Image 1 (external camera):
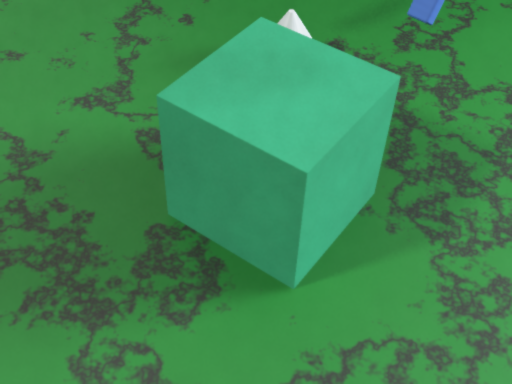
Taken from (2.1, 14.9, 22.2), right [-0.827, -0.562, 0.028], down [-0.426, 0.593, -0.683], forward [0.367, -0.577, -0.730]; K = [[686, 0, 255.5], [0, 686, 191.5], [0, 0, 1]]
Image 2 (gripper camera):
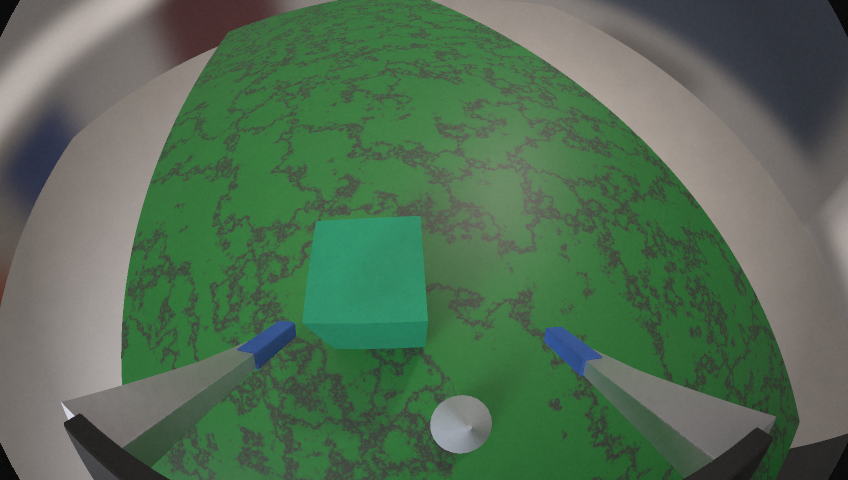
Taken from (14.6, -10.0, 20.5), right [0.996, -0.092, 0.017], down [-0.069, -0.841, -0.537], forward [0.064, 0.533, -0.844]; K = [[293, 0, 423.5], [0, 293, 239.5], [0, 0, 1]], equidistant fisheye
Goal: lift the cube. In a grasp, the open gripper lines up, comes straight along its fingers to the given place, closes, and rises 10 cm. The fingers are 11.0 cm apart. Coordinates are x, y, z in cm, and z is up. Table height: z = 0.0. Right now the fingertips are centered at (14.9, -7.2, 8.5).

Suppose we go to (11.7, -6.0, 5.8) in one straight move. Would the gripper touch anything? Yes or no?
No
